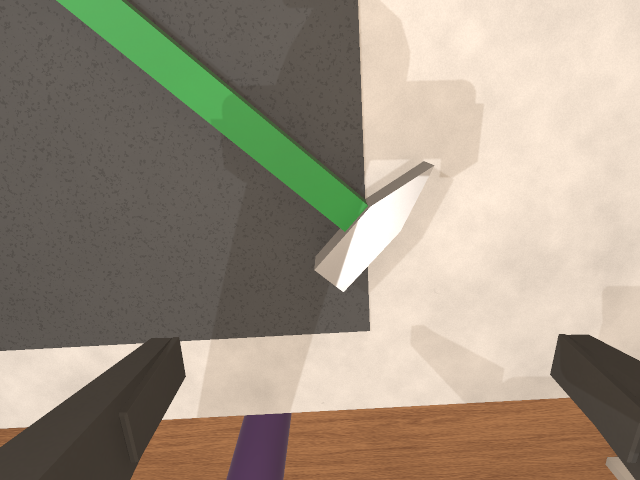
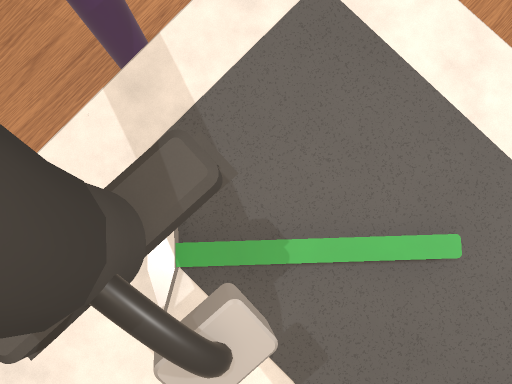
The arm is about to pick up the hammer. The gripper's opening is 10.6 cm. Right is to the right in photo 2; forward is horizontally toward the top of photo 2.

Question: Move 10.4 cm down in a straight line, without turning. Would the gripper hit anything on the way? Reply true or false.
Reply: false
